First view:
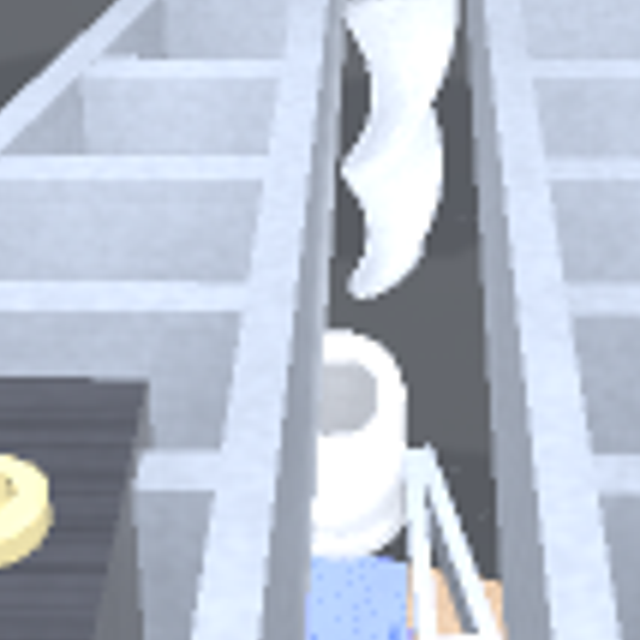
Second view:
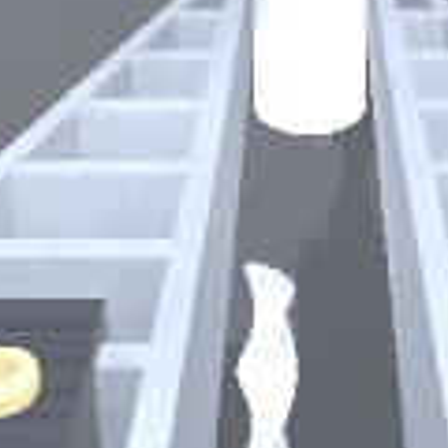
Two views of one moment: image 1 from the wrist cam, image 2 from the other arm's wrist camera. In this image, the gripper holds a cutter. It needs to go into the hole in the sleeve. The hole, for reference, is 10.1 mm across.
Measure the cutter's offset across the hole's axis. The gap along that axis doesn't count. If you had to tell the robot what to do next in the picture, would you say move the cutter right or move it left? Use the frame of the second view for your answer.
I'd say move it right.
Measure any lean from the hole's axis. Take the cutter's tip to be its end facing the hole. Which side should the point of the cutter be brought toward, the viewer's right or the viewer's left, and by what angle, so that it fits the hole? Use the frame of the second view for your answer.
The viewer's left, 2°
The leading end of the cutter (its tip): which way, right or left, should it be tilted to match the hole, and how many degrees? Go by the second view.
Left, 2°
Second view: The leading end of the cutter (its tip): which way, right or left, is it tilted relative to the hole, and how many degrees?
Right, 2°
